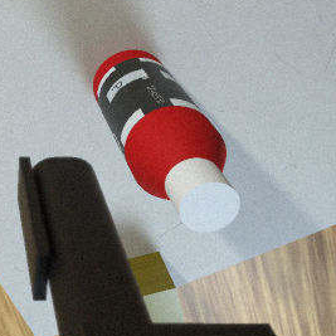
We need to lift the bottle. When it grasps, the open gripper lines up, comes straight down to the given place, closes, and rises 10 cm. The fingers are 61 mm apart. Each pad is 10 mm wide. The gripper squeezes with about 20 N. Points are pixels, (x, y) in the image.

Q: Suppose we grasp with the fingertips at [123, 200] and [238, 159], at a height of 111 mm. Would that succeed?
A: Yes
